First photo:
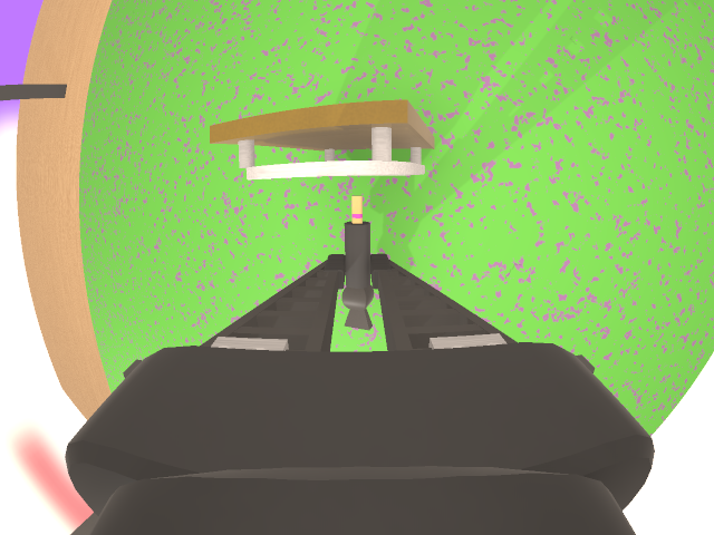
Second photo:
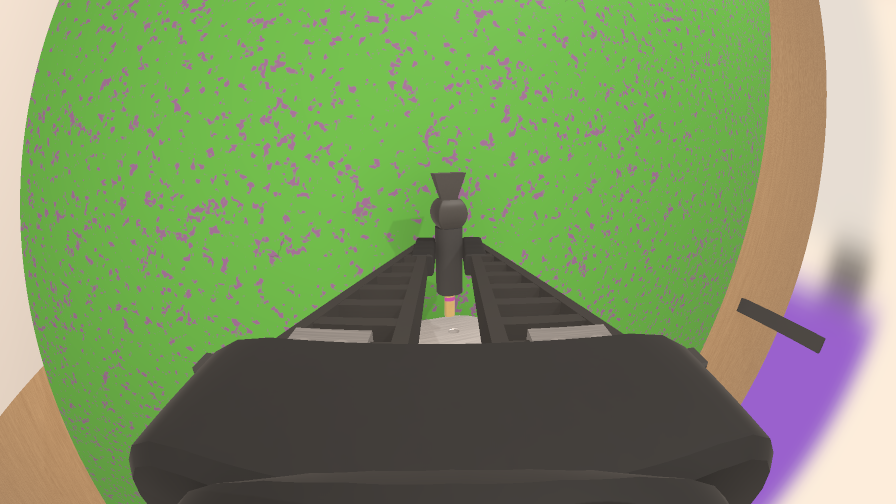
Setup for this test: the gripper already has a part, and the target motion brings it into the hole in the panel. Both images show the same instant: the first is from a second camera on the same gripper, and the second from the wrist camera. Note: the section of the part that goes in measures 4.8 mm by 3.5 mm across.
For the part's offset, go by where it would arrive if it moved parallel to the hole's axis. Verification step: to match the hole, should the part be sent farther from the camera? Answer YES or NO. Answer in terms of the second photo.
YES
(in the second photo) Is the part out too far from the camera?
No
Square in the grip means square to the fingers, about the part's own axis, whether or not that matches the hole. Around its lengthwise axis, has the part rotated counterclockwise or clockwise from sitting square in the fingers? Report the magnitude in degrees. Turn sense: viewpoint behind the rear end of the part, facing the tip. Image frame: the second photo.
Hard to tell from this view: probably between 10° counterclockwise and 55° counterclockwise. A closer look or another angle would help.
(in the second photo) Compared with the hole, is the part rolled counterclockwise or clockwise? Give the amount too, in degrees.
Can't tell exactly from this view: somewhere between 22° clockwise and 23° counterclockwise. I'd look again from closer, or from another side.
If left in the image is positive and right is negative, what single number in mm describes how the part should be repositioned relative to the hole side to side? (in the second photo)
-2 mm
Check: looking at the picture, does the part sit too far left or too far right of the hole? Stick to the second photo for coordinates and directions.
Too far left
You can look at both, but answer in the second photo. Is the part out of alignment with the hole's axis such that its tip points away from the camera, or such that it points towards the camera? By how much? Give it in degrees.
0°
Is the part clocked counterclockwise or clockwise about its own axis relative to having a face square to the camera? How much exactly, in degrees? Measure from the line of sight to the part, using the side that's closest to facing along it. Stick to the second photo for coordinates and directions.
Hard to tell from this view: somewhere between 5° clockwise and 40° counterclockwise. A closer look or another angle would help.
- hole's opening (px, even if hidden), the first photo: [352, 173]
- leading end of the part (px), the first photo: [356, 195]
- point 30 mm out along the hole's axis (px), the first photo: [353, 238]
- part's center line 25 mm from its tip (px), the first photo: [357, 250]
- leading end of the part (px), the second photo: [449, 315]
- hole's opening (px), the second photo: [453, 330]
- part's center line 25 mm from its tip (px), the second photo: [449, 264]
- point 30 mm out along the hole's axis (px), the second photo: [453, 272]
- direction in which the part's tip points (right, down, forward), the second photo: [0.01, 0.95, 0.30]
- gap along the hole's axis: 10 mm
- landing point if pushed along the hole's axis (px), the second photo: [449, 333]
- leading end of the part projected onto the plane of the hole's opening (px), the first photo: [356, 173]
